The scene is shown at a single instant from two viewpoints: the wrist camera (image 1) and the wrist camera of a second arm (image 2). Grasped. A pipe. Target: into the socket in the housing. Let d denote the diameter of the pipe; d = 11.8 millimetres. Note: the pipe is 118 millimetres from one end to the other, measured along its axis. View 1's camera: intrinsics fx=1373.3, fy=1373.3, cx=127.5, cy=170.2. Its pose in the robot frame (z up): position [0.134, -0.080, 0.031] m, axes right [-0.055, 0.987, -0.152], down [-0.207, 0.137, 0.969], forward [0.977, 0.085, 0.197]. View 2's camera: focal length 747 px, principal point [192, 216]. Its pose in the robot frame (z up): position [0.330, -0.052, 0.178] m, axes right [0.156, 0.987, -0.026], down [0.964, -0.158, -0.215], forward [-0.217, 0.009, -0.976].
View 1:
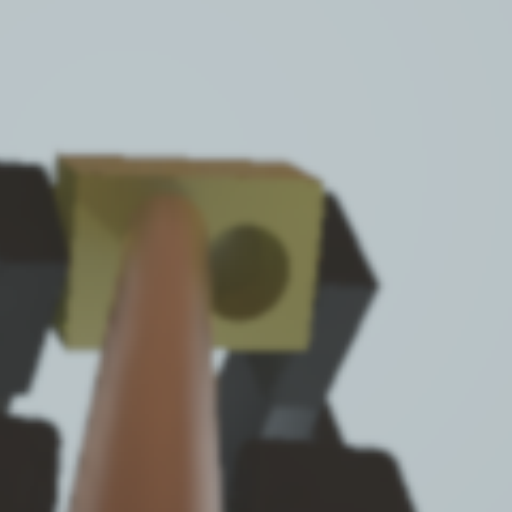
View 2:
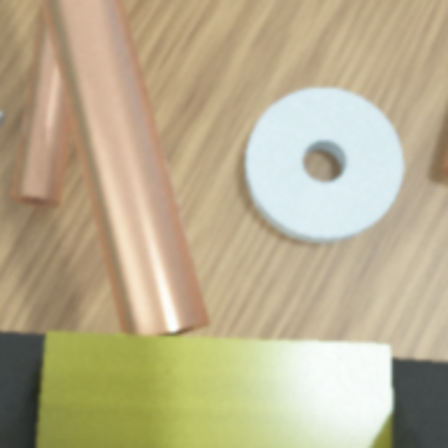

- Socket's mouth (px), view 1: [243, 273]
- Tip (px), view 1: [167, 233]
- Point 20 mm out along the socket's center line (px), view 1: [292, 312]
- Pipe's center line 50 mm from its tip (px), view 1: [158, 341]
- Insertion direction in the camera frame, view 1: [-0.25, -0.19, 0.95]
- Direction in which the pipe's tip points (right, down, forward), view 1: [0.05, -0.19, 0.98]
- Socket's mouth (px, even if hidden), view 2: [270, 349]
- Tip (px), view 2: [168, 335]
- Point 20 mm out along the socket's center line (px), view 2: [271, 195]
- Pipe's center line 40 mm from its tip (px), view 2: [98, 64]
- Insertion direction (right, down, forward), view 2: [-0.04, 0.97, -0.25]
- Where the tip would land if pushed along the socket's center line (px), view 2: [167, 349]
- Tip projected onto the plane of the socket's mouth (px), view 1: [163, 230]

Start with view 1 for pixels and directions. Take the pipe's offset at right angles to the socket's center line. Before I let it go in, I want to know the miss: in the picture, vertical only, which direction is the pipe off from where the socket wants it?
Up

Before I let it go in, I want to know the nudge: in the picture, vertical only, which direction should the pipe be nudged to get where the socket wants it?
Down

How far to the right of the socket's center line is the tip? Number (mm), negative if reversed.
-12.2

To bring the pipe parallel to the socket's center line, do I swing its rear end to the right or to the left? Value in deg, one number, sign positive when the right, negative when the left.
17

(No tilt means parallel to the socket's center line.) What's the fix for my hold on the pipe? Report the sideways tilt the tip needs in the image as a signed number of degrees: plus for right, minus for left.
-17°

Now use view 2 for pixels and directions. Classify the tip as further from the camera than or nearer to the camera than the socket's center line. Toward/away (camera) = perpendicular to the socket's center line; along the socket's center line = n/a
Further

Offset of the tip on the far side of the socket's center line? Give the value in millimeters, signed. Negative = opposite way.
5.3
